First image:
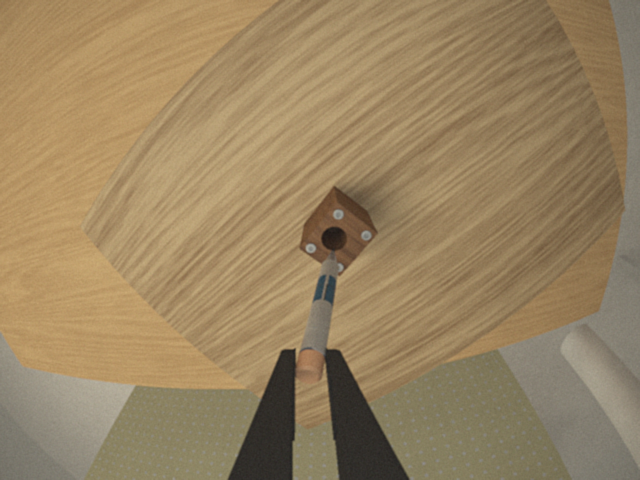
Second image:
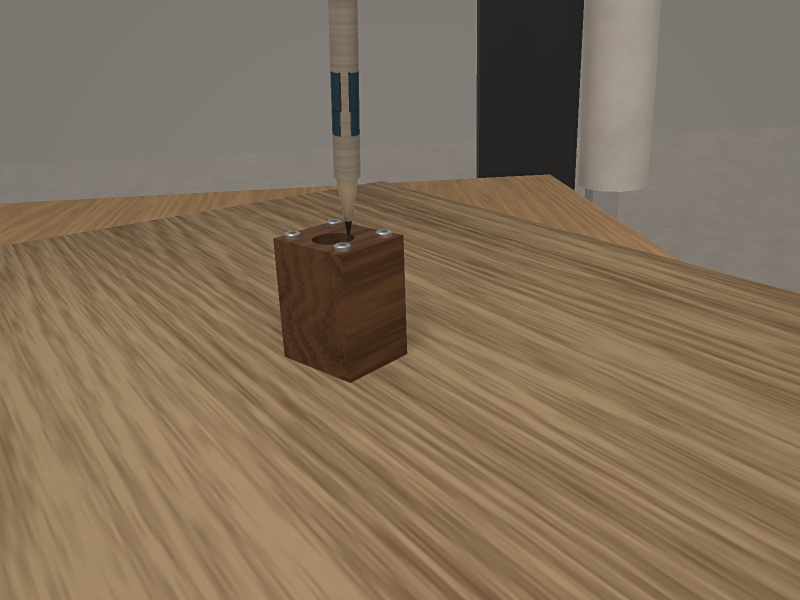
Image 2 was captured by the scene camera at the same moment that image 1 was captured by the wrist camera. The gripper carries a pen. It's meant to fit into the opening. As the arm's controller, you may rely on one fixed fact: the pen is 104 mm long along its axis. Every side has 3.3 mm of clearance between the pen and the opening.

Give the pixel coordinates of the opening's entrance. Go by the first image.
x=334, y=238
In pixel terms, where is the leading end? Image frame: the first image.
x=333, y=249
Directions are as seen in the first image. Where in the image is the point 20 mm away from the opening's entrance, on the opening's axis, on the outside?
x=335, y=251
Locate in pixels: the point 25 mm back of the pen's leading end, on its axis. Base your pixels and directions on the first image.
x=329, y=268
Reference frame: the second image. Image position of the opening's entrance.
x=333, y=238
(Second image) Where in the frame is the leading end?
x=348, y=234
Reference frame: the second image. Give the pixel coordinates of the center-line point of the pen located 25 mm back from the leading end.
x=347, y=173
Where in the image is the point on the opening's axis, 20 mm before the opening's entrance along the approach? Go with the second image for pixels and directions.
x=329, y=188
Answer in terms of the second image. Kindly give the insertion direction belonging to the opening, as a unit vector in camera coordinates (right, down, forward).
[0.03, 0.94, 0.35]
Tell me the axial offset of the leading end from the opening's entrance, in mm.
2
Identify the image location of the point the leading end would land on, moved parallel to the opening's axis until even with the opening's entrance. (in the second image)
x=348, y=238
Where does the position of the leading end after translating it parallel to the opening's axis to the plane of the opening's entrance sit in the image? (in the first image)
x=333, y=247
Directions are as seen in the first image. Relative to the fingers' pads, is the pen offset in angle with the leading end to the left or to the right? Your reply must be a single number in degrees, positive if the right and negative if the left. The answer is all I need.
10
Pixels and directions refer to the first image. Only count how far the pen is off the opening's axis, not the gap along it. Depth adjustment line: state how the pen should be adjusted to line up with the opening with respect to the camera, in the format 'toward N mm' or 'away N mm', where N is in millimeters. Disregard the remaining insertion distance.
toward 6 mm
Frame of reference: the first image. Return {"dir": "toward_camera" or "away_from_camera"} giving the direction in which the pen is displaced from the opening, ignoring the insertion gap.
{"dir": "away_from_camera"}
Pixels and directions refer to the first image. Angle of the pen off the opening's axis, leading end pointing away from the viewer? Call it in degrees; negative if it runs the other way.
-2
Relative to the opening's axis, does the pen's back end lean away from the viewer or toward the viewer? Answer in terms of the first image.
Away
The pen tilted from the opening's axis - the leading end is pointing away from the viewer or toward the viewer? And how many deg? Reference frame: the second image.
7° away
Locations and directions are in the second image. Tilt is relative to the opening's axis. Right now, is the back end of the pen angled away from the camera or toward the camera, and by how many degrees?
Toward the camera, 7 degrees
